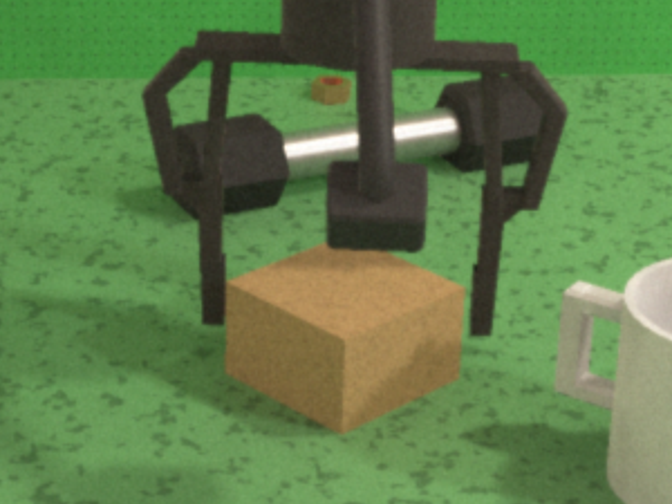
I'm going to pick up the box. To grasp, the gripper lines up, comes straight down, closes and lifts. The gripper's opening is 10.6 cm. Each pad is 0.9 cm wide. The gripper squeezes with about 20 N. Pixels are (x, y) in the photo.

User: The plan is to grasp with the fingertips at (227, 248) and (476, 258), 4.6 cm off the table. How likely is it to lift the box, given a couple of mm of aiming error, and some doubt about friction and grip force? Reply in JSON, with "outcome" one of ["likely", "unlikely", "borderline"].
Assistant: {"outcome": "unlikely"}
